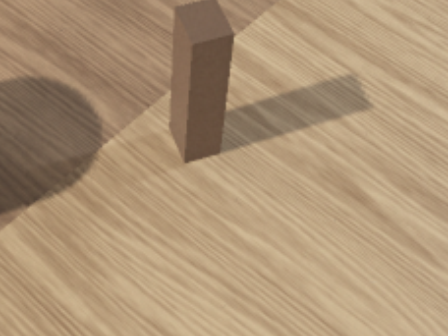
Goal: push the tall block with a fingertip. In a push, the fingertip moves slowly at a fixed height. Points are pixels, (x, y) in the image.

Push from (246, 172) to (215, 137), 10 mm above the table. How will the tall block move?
It slides, and turns counterclockwise by about 20° (seen from above).
